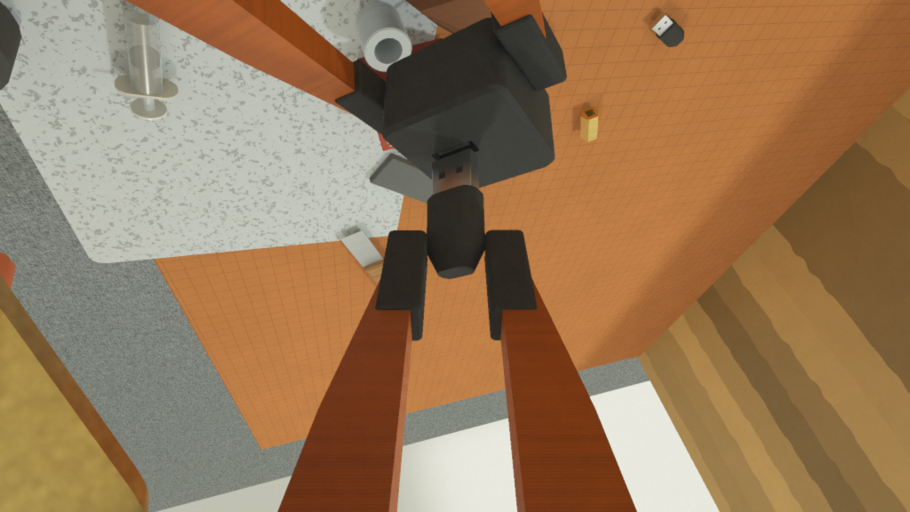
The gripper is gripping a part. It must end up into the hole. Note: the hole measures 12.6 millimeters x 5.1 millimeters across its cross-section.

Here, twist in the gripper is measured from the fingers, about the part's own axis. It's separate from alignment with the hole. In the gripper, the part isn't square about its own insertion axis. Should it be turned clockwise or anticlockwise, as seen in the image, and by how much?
clockwise, 31°
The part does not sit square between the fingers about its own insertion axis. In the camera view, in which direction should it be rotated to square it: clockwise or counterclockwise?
Clockwise
